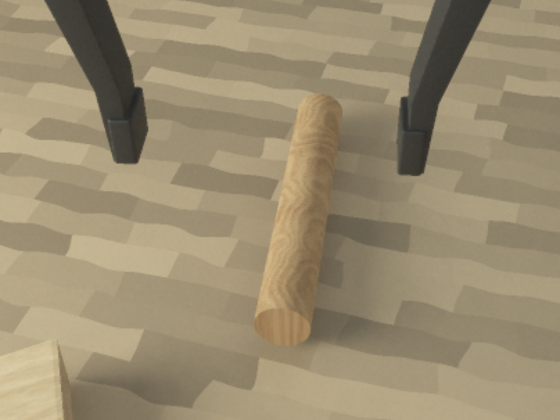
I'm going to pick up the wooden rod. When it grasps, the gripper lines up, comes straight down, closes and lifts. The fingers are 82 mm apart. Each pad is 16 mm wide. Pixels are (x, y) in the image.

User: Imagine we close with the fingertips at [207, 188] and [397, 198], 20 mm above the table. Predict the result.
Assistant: It slips out of the fingers as they lift.
